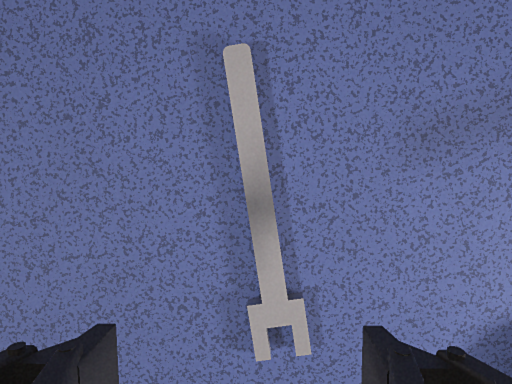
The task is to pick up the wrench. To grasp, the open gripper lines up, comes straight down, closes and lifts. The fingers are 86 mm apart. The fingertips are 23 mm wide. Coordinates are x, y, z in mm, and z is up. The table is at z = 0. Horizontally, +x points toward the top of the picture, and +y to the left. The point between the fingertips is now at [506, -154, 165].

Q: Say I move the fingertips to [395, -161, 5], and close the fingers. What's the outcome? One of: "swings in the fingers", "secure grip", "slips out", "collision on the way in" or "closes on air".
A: slips out
